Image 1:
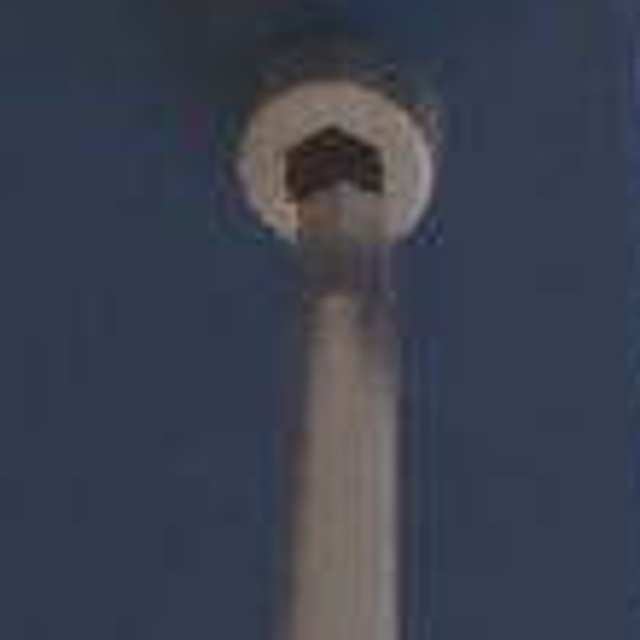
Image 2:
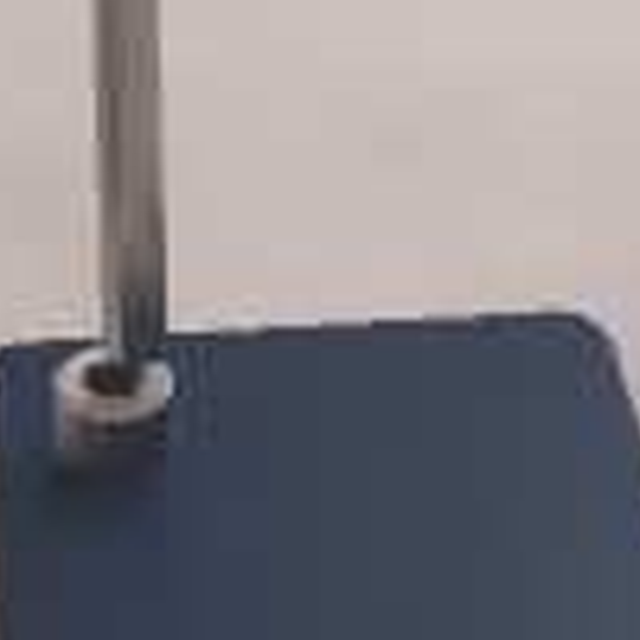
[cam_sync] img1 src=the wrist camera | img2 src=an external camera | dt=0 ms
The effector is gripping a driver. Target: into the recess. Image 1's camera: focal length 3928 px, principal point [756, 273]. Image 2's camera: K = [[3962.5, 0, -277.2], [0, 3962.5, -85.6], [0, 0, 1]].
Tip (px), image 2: [135, 354]
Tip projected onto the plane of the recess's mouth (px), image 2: [136, 372]
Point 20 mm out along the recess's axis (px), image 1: [272, 415]

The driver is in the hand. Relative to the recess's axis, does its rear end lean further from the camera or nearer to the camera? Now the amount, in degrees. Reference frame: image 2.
Further, 6 deg
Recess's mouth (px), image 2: [113, 378]
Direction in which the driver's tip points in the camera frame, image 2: [0.07, 0.91, 0.41]
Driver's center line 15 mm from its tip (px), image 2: [129, 155]

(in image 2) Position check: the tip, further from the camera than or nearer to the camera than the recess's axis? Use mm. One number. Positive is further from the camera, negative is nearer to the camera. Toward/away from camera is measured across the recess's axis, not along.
0.6
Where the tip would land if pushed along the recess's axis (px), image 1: [348, 208]

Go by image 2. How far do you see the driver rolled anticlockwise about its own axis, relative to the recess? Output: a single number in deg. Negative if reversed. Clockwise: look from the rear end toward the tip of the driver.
0
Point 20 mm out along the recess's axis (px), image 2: [105, 128]
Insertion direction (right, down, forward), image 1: [0.02, -0.47, 0.88]
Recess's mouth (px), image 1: [334, 174]
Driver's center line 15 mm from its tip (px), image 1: [339, 405]
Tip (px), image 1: [344, 225]
